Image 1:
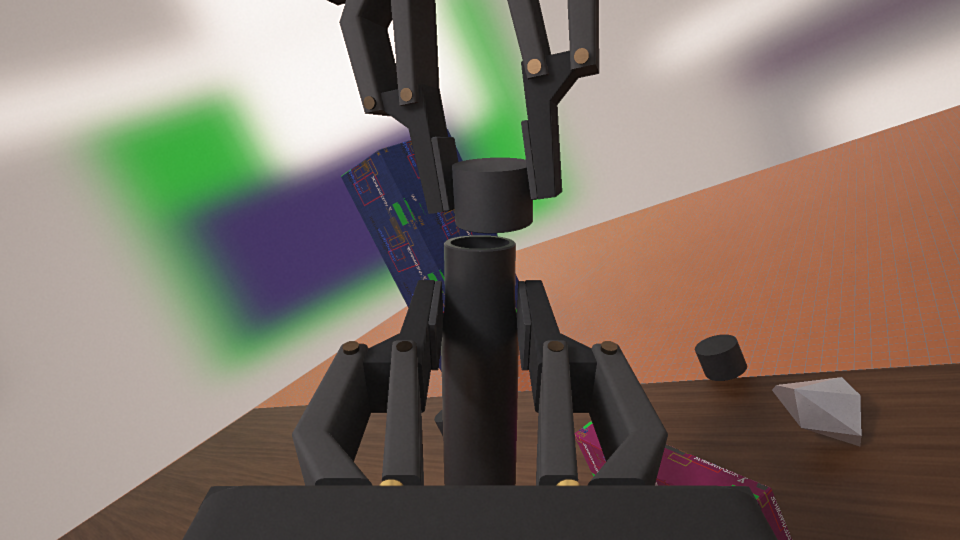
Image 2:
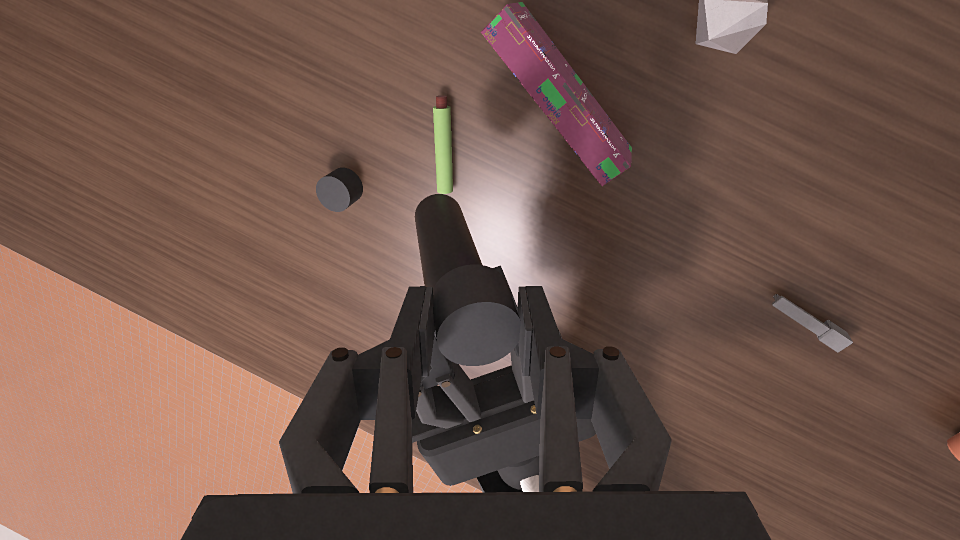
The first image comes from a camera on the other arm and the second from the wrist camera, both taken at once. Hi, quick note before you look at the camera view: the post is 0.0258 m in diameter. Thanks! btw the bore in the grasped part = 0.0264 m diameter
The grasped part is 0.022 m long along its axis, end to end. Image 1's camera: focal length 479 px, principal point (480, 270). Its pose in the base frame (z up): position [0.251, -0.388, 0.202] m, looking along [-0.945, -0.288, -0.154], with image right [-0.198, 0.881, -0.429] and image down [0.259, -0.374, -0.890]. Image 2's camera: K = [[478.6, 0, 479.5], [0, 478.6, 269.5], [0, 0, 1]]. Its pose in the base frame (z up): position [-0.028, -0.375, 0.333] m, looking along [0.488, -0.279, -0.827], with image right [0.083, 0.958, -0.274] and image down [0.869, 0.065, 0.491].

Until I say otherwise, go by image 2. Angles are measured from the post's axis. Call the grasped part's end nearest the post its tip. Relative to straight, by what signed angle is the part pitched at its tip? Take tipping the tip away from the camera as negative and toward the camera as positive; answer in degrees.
+7.0°
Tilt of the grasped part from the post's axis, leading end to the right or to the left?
Right
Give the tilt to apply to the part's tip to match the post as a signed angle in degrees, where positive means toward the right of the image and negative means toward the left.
-1.6°
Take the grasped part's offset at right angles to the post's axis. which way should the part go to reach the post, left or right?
left
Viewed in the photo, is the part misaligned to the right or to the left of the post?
Right
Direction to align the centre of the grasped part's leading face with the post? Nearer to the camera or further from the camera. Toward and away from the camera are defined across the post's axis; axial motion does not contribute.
Further
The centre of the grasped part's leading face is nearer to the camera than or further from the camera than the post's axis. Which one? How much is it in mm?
Nearer, 16.2 mm
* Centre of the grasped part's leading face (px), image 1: (494, 221)
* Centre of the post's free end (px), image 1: (479, 242)
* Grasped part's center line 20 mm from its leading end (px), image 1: (492, 169)
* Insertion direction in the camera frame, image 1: [0.00, 0.96, 0.26]
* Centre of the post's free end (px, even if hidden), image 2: (466, 325)
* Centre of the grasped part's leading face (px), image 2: (470, 296)
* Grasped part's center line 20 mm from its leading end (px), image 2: (478, 331)
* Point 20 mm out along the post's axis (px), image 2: (474, 356)
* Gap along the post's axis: 4.7 mm
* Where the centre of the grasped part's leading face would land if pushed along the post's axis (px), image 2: (468, 290)
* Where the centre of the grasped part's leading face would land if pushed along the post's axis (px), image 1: (493, 233)
